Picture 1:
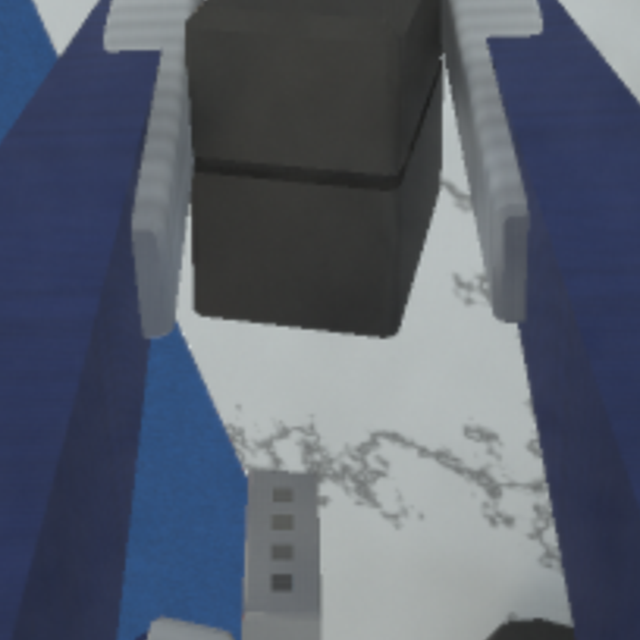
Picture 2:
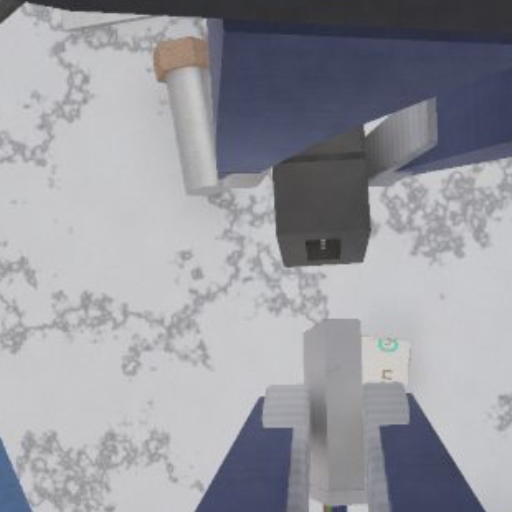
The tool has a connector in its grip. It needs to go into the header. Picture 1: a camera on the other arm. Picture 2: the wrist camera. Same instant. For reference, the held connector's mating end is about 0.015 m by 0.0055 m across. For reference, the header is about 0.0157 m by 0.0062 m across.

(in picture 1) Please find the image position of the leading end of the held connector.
(282, 537)
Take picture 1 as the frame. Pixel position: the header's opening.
(327, 242)
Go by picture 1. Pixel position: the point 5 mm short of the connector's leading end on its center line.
(281, 592)
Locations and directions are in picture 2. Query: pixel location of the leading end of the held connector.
(330, 325)
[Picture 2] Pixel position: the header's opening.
(323, 250)
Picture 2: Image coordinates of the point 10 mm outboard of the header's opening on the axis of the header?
(327, 305)
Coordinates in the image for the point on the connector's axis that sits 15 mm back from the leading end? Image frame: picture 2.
(332, 421)
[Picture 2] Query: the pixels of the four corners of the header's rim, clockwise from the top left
(305, 240), (342, 238), (340, 259), (307, 261)
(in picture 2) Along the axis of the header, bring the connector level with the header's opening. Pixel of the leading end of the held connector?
(323, 226)
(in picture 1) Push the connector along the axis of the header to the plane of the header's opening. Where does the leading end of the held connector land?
(280, 353)
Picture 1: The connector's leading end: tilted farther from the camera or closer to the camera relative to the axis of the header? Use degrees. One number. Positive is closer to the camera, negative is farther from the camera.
+0.6
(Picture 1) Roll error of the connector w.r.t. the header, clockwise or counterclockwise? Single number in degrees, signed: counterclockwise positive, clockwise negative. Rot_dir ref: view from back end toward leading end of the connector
-13.7
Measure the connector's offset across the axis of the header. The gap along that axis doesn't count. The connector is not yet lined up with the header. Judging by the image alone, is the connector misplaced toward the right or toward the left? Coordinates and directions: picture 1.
Toward the left
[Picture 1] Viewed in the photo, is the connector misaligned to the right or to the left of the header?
Left
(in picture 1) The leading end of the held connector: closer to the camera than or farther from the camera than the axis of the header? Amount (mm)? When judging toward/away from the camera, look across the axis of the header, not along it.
15.4 mm closer
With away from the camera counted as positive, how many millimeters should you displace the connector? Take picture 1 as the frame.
15.4 mm
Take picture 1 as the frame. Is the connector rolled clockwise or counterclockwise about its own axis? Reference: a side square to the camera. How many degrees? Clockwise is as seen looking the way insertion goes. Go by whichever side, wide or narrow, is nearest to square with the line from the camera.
0.9 deg clockwise
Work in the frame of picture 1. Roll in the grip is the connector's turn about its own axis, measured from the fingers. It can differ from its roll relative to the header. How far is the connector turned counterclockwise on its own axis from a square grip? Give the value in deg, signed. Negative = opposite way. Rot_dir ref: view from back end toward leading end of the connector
-14.8
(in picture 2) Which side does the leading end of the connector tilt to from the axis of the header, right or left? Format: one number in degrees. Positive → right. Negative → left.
+2.2
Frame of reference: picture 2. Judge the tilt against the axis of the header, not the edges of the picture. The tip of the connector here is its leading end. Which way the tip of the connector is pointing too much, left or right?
It points too much to the right.
